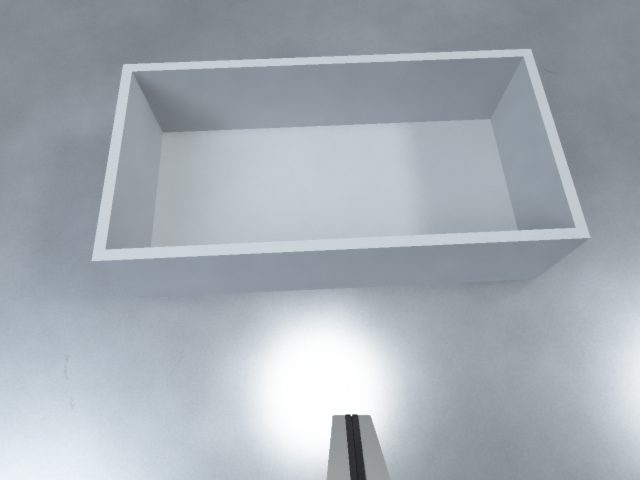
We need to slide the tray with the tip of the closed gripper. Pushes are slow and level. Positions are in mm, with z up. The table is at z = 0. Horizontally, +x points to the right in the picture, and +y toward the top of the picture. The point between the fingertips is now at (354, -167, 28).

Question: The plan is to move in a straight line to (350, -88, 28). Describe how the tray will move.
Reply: It slides along with almost no turn.
